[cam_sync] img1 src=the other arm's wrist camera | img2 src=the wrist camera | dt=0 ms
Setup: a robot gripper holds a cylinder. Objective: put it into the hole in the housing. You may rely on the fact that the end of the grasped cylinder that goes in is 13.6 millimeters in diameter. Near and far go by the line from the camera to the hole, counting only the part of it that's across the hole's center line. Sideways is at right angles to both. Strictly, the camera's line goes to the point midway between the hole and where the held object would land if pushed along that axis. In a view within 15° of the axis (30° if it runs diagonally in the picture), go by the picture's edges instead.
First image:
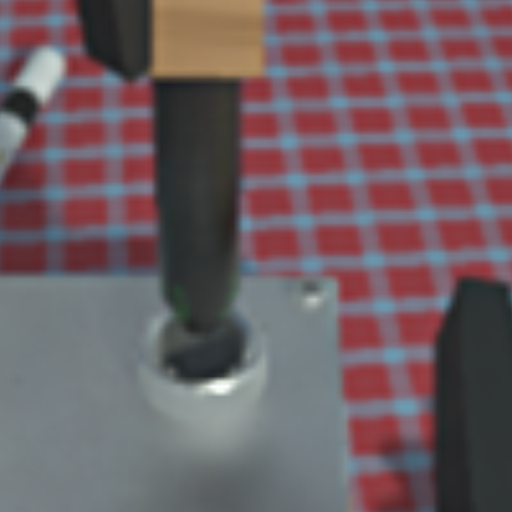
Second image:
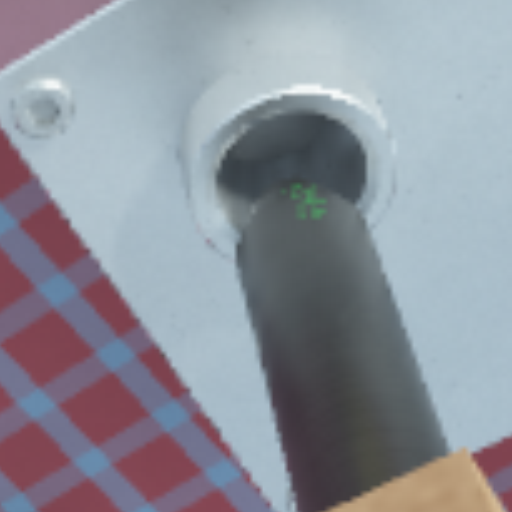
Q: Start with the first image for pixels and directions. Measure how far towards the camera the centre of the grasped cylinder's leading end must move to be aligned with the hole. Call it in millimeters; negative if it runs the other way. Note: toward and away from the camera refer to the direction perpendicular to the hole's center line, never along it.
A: 1.1
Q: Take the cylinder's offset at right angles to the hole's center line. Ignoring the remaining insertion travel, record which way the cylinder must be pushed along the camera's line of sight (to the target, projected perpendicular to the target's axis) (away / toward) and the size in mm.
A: Toward, 1.1 mm
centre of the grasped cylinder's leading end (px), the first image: [200, 319]
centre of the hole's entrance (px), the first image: [201, 339]
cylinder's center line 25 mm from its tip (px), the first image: [198, 209]
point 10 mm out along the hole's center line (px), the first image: [200, 298]
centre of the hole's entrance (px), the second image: [292, 185]
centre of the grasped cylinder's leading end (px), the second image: [290, 209]
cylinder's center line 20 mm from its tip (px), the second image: [321, 313]
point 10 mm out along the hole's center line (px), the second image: [307, 233]
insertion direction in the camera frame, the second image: [0.00, -0.66, 0.75]
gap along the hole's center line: 3.9 mm
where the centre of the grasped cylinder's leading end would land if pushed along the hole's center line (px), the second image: [284, 191]
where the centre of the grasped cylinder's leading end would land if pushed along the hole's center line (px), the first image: [200, 335]
